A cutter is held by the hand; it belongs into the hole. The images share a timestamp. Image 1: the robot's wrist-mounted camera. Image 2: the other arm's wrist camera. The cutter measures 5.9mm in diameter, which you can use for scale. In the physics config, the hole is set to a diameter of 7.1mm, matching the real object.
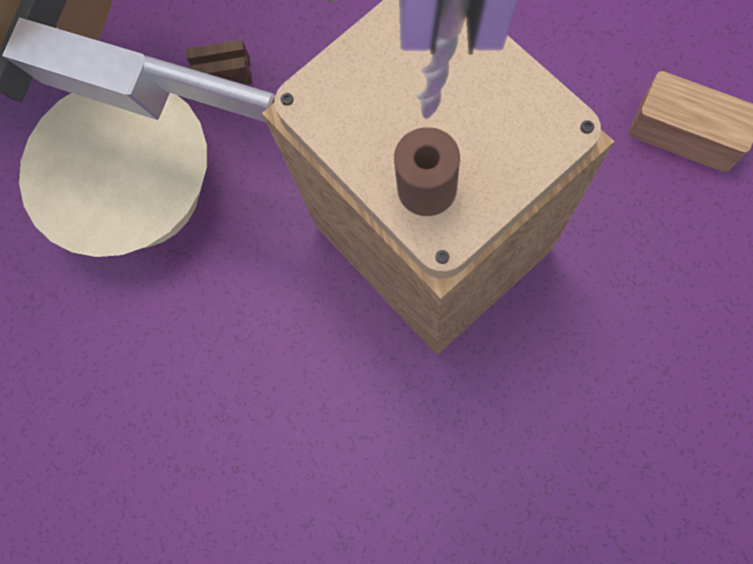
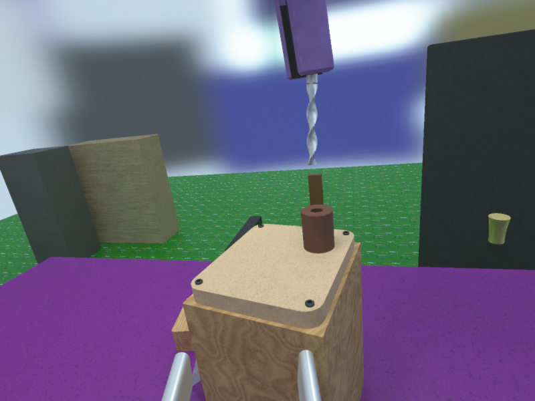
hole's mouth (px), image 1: (426, 156)
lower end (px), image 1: (426, 107)
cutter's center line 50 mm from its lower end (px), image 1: (451, 4)
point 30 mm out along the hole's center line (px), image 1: (426, 104)
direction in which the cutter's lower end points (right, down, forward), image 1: [-0.01, 0.11, 0.99]
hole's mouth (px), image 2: (316, 209)
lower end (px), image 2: (311, 164)
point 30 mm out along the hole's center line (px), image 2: (312, 158)
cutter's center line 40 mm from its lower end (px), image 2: (312, 88)
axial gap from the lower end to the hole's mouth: 27 mm
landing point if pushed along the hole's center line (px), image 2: (315, 210)
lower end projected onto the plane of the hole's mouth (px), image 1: (426, 153)
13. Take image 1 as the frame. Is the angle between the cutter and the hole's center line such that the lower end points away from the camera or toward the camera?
away
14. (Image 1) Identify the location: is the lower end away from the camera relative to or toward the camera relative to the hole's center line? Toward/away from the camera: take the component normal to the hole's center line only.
away
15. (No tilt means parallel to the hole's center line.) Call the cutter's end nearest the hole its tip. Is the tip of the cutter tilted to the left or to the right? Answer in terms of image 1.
The tip is tilted to the left.
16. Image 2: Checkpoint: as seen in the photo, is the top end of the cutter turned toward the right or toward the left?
right
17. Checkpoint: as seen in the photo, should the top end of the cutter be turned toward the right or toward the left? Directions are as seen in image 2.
left
